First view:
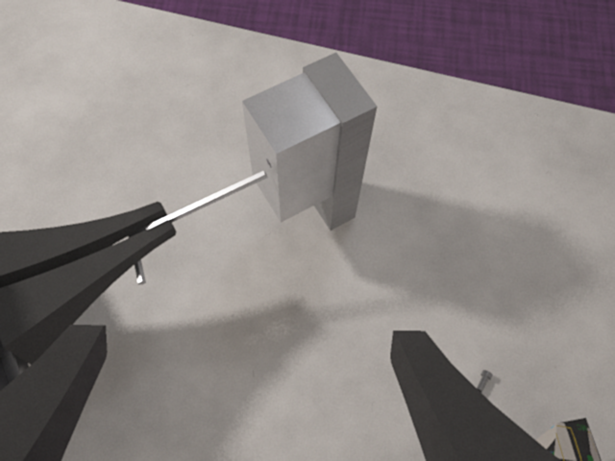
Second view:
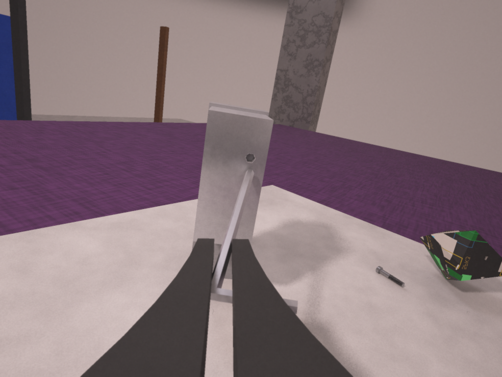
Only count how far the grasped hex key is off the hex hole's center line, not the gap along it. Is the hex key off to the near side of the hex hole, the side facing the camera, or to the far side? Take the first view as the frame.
far
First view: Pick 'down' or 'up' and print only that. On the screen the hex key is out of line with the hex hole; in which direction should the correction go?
up
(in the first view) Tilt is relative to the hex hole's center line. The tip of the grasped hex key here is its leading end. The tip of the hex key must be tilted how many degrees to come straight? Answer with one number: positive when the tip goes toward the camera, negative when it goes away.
-20.4°
